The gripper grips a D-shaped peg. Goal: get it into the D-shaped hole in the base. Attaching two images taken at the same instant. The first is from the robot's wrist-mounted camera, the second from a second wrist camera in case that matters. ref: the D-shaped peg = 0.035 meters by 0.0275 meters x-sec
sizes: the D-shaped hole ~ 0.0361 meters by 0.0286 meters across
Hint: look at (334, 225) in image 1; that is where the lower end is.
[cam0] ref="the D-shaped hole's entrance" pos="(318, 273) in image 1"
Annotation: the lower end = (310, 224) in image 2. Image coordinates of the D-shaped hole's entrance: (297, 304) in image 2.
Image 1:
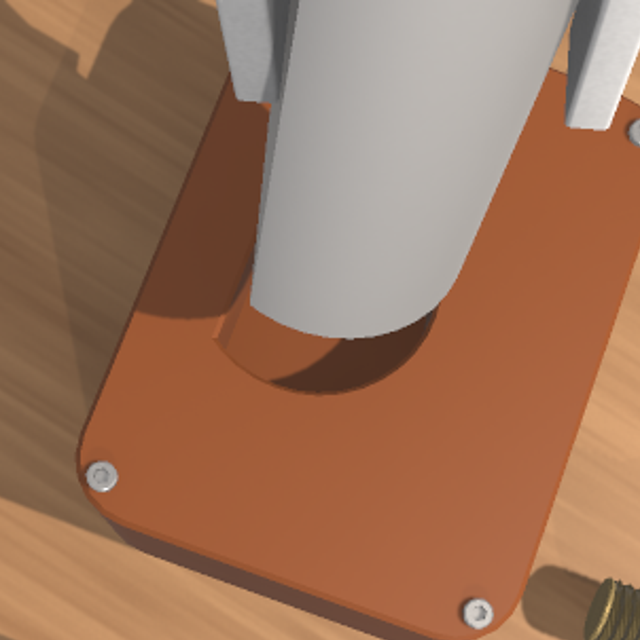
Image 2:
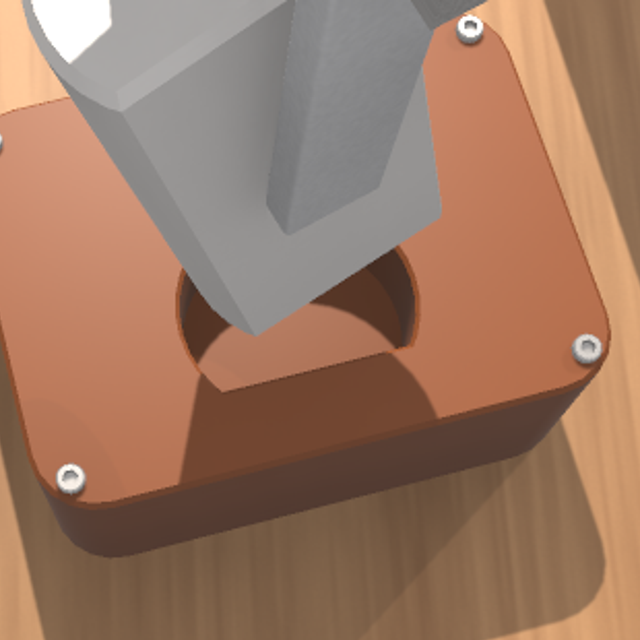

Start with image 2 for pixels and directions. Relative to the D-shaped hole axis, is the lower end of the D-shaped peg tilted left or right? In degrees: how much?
Right, 13°
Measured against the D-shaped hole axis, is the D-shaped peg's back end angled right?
No
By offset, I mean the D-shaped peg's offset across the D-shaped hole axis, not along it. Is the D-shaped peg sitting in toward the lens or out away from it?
out
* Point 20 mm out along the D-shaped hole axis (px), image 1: (324, 223)
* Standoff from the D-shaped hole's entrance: 22.3 mm
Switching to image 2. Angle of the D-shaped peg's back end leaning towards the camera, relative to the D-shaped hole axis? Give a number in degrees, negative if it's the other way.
5
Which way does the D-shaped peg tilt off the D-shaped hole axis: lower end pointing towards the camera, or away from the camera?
Away
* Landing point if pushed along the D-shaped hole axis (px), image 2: (299, 294)
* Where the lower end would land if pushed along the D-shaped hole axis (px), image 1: (326, 281)
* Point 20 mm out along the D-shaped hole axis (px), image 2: (307, 243)
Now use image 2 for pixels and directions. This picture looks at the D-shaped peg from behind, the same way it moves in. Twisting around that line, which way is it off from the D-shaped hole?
Counterclockwise.
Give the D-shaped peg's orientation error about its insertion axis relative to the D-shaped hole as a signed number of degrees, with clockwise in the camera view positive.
-15°
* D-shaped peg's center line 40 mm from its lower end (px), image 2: (249, 62)
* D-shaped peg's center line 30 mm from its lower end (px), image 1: (374, 70)
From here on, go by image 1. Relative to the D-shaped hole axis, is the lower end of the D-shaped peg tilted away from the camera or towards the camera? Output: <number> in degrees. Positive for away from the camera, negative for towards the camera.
-13
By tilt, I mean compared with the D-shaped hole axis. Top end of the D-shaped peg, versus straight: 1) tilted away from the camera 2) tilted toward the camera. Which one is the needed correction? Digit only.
2
